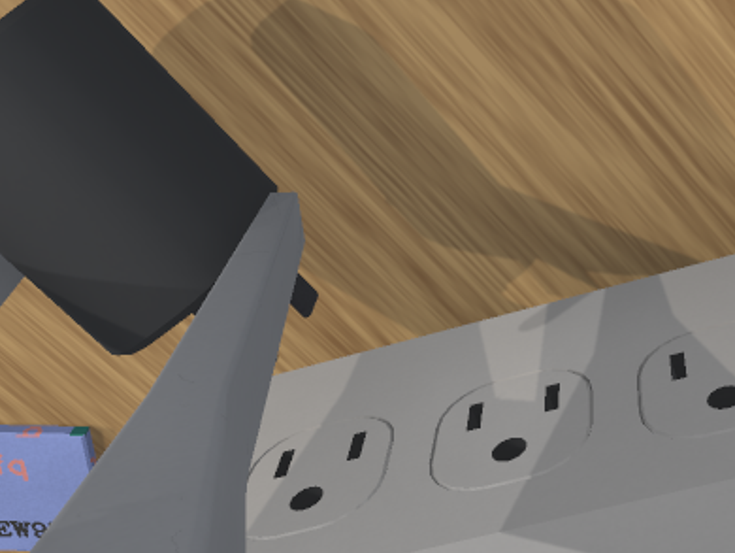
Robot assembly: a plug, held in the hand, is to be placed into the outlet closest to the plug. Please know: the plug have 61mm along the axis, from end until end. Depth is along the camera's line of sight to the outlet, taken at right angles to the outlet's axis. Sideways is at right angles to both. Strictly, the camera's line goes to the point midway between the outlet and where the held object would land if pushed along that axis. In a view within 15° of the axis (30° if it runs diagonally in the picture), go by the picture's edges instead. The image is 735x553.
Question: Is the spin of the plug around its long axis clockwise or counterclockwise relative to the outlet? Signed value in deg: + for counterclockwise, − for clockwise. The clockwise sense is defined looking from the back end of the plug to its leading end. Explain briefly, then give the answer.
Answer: Across its leading end, its midline runs from [245, 367] to [310, 321]
Matched to the outlet, that would run from [245, 367] to [310, 321]
So it's rolled about 0°
Answer: 0

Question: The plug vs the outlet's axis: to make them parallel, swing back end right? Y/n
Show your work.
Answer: Leading end at [277, 344]
50 mm back along its center line: [34, 107]
If it were straight, that would be at [132, 52]
The difference has a component of 114.7 px left
At about 7.32 px/mm, that's 114.7 / 7.32 = 15.7 mm
Its back end leans asin(15.7 / 50) = 18° that way, so its leading end points right
Answer: Yes

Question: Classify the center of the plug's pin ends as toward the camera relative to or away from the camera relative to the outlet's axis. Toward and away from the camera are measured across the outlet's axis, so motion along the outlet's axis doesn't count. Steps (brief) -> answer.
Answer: Leading end at [277, 344], outlet at [314, 474]
Gap along the axis ≈ 18.5 mm
Pushed straight in, it lands at [323, 436]
Its miss has a component of 29.9 px away from the camera
Scale that way ≈ 3.11 px/mm
Offset = 29.9 / 3.11 = 9.6 mm
Answer: Away

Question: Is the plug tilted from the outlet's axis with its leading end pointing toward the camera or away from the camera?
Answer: Toward

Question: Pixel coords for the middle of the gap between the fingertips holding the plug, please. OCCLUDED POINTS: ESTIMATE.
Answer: [159, 217]

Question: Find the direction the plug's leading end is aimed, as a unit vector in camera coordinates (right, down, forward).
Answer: [0.62, 0.70, 0.36]

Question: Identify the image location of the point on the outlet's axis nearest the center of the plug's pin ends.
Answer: [265, 380]
